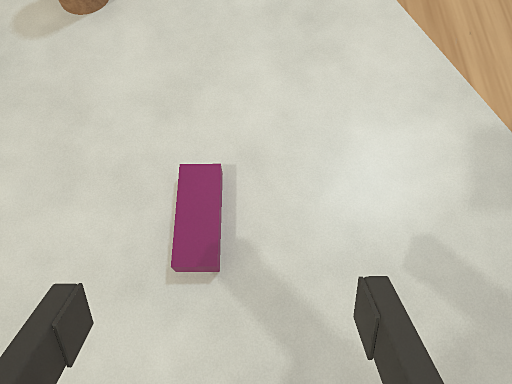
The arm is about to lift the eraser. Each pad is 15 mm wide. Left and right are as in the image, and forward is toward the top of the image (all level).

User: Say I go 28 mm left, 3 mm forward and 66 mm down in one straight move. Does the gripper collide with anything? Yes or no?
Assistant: Yes
